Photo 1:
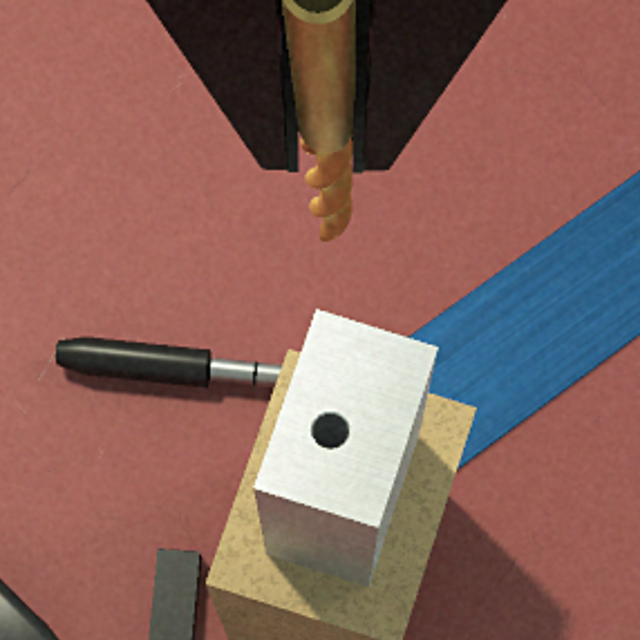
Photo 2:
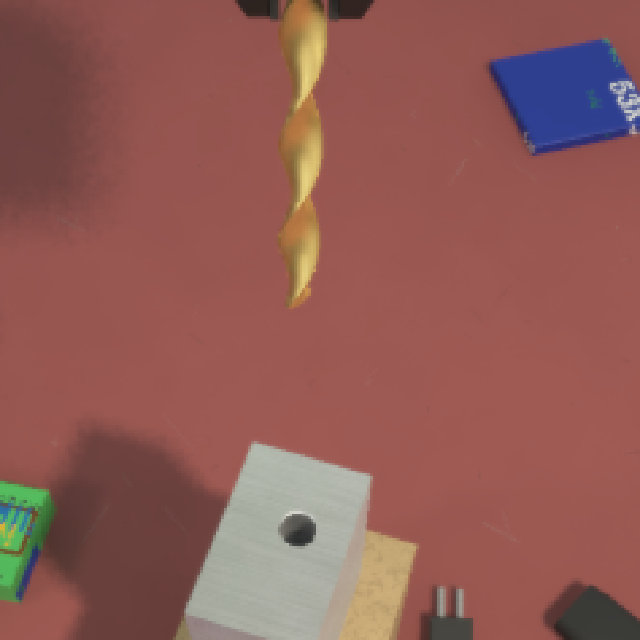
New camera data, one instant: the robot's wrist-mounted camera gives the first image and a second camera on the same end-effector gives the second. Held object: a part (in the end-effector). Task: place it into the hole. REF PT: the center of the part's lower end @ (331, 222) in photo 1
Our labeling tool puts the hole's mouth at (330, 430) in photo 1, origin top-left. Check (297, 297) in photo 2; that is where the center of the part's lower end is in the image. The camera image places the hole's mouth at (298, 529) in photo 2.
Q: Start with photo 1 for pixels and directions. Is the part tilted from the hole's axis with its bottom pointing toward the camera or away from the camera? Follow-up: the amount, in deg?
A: away, 17°
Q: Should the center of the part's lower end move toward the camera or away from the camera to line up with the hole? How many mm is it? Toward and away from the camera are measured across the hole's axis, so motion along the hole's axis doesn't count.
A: toward, 0.7 mm
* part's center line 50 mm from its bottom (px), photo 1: (323, 85)
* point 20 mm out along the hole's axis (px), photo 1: (331, 387)
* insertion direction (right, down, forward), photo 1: [-0.03, 0.18, 0.98]
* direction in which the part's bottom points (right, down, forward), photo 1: [-0.01, -0.11, 0.99]
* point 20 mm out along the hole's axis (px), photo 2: (297, 478)
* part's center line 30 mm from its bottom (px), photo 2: (302, 70)
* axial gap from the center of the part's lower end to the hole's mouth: 71.4 mm
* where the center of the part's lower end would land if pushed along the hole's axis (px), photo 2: (299, 532)
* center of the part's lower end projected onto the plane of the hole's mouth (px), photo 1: (329, 426)
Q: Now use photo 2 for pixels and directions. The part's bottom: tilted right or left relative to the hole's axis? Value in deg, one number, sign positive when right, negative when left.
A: -1
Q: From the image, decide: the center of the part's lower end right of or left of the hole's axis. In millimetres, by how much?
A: right, 0.2 mm
